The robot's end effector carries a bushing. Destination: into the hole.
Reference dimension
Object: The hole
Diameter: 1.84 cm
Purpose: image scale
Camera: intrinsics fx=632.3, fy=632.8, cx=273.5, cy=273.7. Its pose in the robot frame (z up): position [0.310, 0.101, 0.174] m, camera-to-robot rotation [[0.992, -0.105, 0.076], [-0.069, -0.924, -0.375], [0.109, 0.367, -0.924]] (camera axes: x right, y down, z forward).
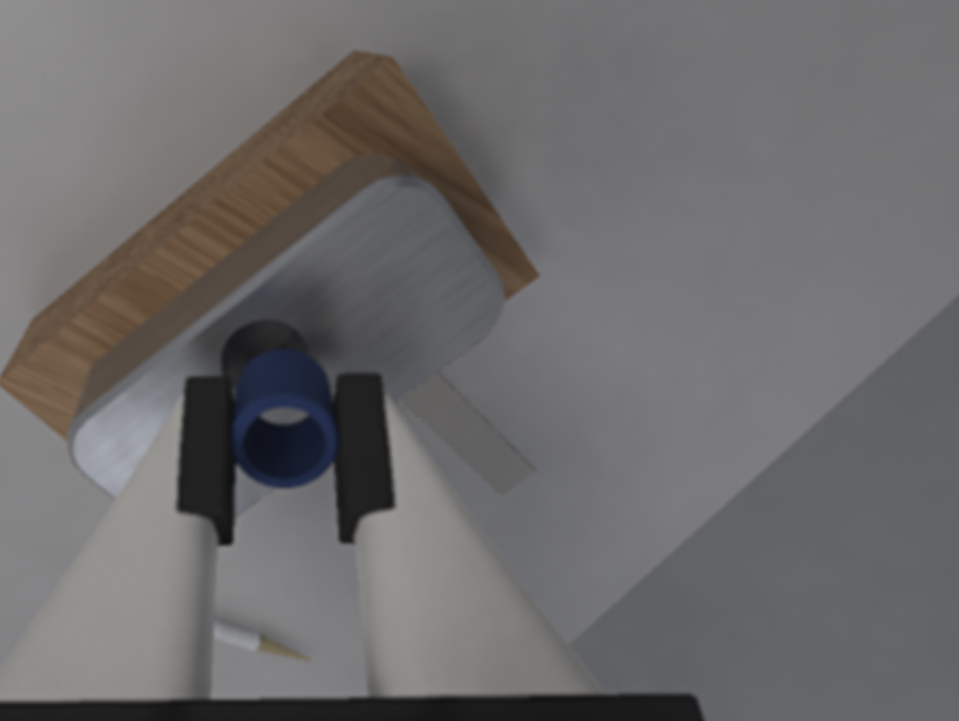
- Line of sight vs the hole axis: 29.8°
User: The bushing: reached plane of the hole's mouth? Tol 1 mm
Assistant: No
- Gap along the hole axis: 1.11 cm
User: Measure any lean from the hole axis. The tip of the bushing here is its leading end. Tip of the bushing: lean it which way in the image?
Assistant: Left
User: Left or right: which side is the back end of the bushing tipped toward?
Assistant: Left
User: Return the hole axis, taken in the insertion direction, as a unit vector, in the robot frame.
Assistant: [0.00, 0.00, -1.00]
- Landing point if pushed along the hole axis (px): (276, 363)
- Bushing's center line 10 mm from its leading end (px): (284, 420)
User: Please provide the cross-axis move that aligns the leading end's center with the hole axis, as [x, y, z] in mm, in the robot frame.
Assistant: [-2.4, 1.1, 0.0]
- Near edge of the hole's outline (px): (256, 320)
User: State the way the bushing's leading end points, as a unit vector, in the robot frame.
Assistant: [0.11, -0.07, -0.99]
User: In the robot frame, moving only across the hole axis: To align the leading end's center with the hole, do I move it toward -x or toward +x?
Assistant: -x
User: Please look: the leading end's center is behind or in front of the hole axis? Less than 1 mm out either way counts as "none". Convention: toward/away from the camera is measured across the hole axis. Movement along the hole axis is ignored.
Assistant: Behind
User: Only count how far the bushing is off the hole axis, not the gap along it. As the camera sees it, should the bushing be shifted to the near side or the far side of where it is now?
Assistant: the near side
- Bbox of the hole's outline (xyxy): [220, 319, 309, 398]
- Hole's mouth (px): (265, 360)
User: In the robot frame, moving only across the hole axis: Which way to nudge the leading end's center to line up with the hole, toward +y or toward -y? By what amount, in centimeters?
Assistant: 0.11 cm +y
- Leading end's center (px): (283, 392)
